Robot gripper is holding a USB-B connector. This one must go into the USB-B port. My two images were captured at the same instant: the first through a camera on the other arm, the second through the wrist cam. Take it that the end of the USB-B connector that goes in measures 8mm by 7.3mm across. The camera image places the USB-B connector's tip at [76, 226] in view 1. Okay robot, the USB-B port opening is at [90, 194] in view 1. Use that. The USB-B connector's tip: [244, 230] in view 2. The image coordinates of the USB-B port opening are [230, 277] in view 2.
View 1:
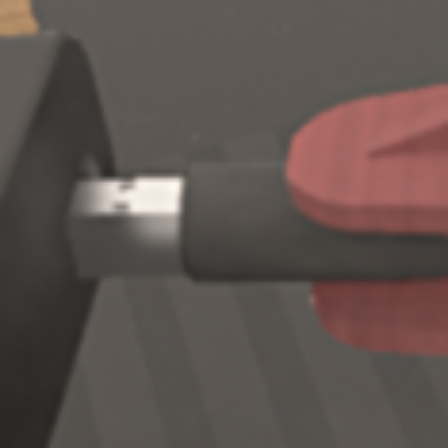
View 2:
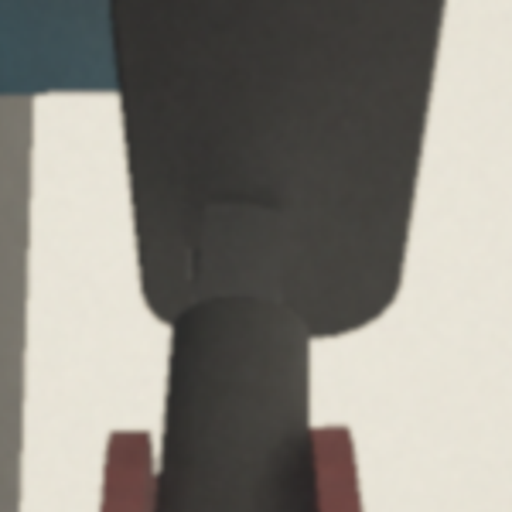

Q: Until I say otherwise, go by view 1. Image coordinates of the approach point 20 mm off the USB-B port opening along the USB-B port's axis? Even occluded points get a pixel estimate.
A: [271, 182]
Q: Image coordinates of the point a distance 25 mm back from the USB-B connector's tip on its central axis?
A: [313, 222]
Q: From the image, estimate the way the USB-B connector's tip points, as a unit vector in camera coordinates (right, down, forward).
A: [-0.99, 0.01, 0.12]
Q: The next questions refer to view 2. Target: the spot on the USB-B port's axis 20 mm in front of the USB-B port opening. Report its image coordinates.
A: [234, 452]
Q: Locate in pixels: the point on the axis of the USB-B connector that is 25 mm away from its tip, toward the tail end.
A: [234, 462]
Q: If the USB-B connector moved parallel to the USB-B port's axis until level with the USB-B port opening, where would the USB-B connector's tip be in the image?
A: [244, 227]
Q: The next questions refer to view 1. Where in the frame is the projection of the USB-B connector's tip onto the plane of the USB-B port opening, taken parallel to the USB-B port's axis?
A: [73, 226]
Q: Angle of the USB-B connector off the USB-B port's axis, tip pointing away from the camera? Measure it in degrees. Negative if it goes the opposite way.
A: -2
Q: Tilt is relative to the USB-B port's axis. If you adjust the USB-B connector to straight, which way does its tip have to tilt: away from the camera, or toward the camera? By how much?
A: Away from the camera, 2 degrees
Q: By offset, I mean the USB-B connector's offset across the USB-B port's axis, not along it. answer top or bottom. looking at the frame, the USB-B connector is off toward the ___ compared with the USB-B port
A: bottom
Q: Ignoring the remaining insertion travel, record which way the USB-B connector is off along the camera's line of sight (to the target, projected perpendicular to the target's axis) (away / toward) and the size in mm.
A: Toward, 6.9 mm
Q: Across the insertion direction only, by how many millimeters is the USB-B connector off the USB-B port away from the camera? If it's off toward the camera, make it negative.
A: -6.9 mm
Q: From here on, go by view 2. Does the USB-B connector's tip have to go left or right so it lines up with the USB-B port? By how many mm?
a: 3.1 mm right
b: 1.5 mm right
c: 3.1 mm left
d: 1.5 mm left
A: d
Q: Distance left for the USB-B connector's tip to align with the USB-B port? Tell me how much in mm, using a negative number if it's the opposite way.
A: 1.5
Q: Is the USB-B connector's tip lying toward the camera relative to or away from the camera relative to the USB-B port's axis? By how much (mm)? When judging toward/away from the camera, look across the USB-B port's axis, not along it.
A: toward, 7.5 mm
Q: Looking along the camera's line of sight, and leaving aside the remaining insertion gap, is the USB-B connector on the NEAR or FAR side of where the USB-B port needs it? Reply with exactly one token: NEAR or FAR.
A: NEAR
